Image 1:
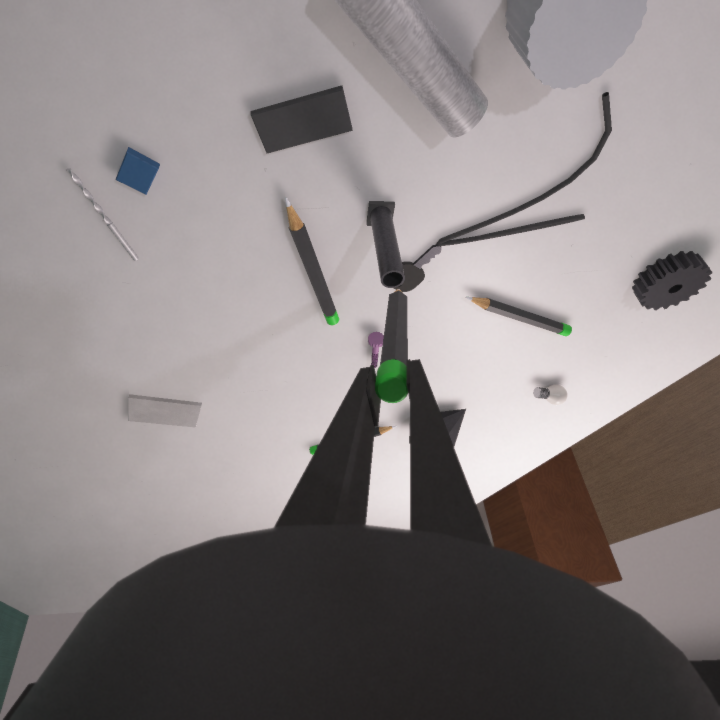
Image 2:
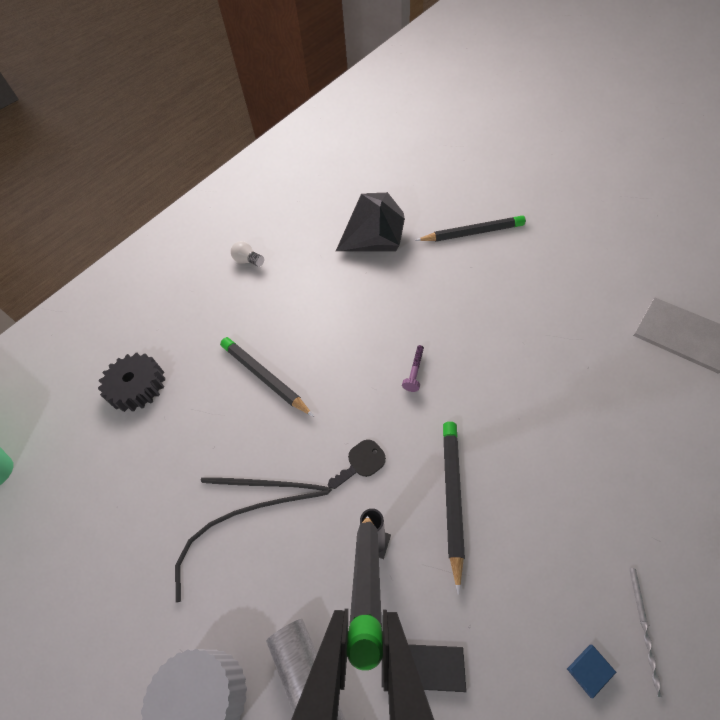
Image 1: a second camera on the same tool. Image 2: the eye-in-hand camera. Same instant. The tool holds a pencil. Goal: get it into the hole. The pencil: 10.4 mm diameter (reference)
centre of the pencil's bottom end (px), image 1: [398, 289]
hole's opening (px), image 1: [392, 279]
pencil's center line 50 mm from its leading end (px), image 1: [396, 319]
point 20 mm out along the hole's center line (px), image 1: [397, 306]
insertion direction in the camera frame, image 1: [-0.09, -0.82, 0.57]
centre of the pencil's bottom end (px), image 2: [367, 517]
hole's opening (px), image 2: [371, 520]
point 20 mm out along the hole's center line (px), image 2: [369, 510]
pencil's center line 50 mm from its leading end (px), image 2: [366, 556]
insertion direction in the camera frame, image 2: [0.07, 0.56, 0.83]
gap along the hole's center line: 9 mm
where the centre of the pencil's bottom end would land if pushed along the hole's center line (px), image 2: [368, 521]
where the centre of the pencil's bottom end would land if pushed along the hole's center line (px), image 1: [395, 277]
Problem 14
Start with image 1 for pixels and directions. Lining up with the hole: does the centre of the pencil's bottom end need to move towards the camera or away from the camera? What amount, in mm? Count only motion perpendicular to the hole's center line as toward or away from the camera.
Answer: away, 1 mm
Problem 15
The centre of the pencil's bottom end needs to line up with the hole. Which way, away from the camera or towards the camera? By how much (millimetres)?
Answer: away, 1 mm
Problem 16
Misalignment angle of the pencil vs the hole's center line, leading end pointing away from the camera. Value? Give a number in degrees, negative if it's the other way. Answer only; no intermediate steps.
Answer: 32
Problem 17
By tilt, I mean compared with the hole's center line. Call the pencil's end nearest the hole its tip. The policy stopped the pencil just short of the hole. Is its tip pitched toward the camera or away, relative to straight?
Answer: Its tip is pitched away from the camera.
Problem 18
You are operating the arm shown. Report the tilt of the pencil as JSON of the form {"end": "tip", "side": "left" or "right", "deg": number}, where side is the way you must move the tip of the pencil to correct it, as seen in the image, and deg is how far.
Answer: {"end": "tip", "side": "left", "deg": 4}
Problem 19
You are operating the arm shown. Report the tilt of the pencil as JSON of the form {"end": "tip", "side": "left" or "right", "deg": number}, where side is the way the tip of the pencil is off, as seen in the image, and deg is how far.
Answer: {"end": "tip", "side": "right", "deg": 4}
